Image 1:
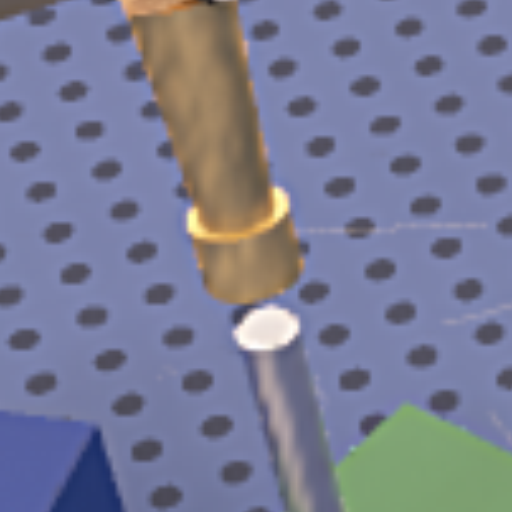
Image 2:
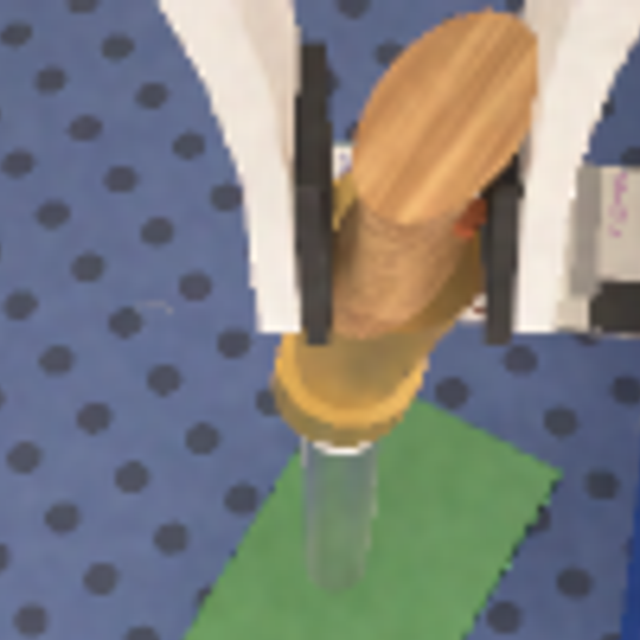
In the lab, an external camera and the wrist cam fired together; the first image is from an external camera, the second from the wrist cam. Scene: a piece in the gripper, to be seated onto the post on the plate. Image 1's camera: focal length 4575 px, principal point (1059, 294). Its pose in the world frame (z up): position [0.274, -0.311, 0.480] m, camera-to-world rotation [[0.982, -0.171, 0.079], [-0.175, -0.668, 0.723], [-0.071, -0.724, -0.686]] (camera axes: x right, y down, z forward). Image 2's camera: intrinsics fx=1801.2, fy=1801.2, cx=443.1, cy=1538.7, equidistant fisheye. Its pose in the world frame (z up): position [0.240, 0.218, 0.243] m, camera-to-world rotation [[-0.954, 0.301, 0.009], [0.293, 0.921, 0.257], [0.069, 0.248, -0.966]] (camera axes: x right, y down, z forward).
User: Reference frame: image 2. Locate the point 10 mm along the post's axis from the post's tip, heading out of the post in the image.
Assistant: (344, 381)
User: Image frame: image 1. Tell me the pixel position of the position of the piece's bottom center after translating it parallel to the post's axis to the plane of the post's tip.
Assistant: (267, 325)
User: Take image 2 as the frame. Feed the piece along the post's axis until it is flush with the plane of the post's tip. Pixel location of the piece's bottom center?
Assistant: (340, 416)
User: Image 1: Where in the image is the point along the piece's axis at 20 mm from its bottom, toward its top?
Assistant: (220, 151)
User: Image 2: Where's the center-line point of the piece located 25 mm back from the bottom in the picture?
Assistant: (367, 318)
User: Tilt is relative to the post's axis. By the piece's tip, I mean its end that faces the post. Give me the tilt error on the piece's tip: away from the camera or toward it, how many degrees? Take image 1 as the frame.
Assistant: Toward the camera, 9°
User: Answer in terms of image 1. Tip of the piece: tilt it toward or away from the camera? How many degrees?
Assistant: Away, 9°
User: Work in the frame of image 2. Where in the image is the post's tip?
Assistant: (342, 416)
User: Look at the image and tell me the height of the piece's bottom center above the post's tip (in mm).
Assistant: 9.1
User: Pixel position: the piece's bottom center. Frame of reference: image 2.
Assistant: (342, 384)
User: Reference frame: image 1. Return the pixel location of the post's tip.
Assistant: (266, 325)
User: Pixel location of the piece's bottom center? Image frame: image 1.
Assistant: (254, 276)
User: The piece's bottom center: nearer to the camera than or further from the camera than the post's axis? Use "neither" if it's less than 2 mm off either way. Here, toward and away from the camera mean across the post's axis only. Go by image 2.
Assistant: neither
